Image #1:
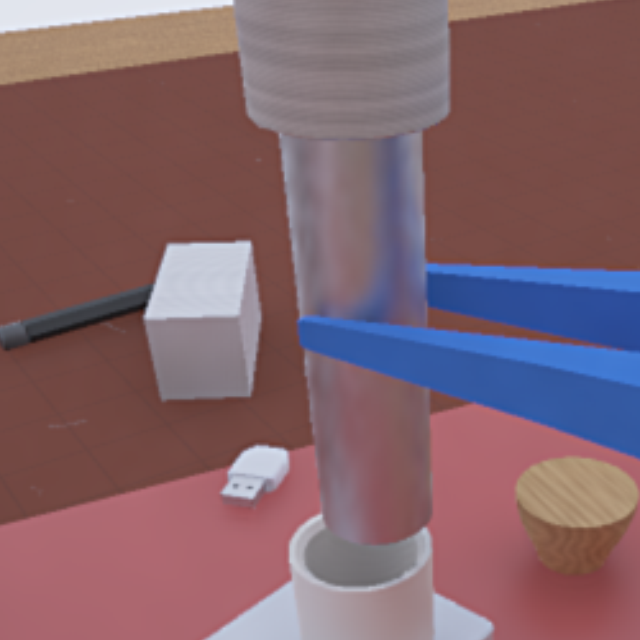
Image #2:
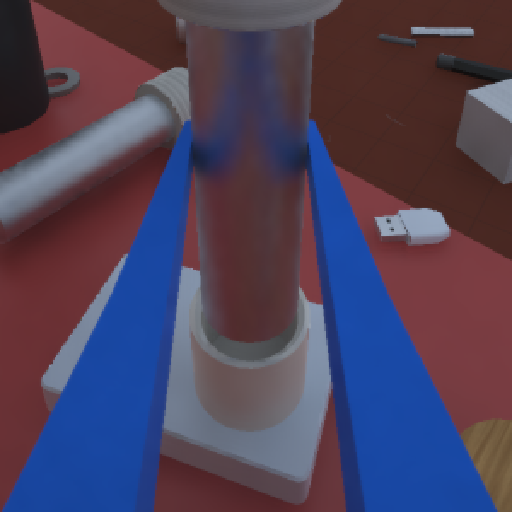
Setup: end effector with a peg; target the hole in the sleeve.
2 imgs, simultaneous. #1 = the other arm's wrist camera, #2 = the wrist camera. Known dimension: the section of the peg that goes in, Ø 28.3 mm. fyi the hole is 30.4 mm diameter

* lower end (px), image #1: [378, 517]
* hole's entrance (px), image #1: [360, 545]
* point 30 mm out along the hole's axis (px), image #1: [352, 450]
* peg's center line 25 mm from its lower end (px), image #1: [372, 434]
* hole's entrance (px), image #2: [249, 311]
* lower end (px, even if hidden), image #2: [249, 303]
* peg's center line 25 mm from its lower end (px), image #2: [249, 242]
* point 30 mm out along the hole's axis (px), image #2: [249, 242]
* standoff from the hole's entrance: 10.7 mm
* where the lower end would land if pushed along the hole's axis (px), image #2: [249, 327]
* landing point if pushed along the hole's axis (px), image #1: [380, 550]

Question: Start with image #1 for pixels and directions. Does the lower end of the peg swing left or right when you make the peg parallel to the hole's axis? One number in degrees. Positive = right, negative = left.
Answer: 0

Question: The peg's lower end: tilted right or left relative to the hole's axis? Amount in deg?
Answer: 0°

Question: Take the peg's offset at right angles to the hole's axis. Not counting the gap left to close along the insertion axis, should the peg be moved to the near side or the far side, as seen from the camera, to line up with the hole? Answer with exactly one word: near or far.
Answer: far

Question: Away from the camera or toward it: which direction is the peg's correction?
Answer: Away from the camera.
